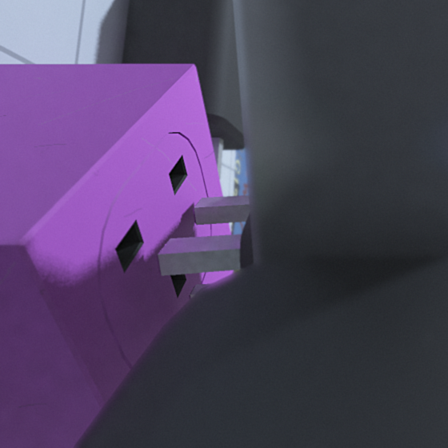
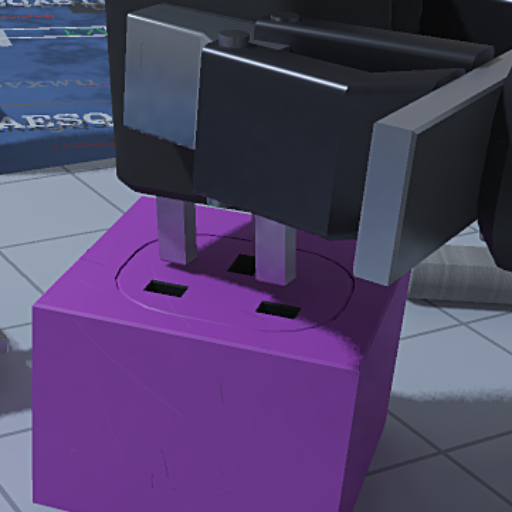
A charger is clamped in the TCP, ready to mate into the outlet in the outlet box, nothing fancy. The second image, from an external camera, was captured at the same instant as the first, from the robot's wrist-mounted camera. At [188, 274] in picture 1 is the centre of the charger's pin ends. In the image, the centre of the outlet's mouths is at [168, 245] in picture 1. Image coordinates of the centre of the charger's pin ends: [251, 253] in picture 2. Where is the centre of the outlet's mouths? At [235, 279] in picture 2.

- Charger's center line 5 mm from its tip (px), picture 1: [213, 272]
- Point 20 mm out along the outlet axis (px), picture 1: [269, 245]
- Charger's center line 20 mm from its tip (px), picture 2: [250, 154]
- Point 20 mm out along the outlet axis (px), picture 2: [244, 180]
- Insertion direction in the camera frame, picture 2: [-0.03, 0.85, 0.53]
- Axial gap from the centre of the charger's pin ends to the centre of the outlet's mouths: 3 mm
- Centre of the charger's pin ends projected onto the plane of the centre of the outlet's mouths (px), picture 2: [250, 266]
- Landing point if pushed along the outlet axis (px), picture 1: [174, 274]
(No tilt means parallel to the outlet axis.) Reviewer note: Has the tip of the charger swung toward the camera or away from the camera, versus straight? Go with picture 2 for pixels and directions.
The tip has swung 1.6° toward the camera.
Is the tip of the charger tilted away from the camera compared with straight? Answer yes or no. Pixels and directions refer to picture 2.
no
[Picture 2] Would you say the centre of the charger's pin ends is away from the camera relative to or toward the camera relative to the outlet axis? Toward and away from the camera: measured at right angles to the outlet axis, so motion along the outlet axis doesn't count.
Away
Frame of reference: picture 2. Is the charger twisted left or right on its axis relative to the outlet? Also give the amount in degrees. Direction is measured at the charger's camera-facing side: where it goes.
15.7 deg left
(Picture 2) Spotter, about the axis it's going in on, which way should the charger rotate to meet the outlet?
Counterclockwise
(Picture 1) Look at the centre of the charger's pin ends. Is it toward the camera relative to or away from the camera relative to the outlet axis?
Away
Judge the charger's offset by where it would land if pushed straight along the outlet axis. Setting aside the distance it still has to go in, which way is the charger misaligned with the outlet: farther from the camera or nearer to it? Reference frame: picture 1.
Farther
